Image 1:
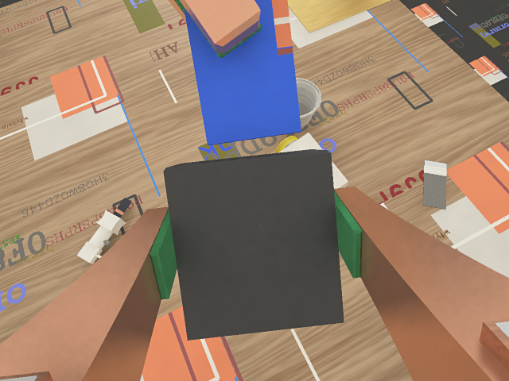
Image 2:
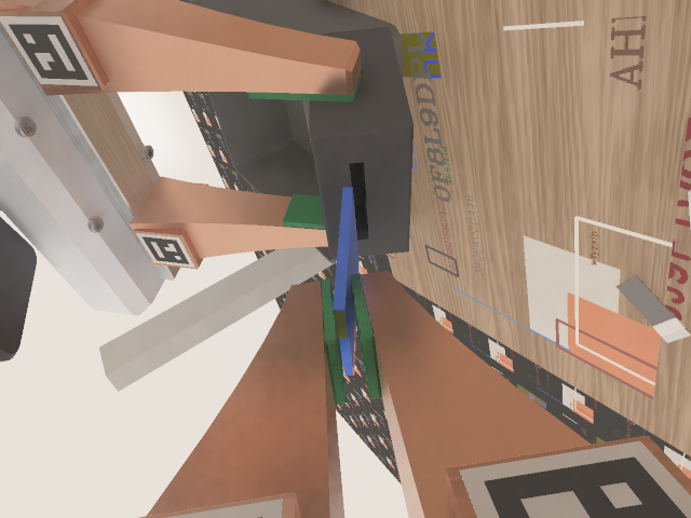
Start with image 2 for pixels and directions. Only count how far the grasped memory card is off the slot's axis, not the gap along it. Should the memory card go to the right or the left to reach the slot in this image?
The right

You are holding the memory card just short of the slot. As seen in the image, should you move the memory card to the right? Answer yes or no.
Yes

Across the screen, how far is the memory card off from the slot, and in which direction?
2.4 mm to the left

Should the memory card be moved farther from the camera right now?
No

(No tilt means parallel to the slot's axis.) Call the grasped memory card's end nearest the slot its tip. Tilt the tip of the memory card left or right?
Left

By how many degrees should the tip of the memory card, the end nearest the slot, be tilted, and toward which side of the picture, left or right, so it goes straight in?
5.9° to the left

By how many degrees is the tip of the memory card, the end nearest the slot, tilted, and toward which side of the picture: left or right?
5.9° to the right

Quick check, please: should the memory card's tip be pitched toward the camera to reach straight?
Yes

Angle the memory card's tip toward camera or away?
toward
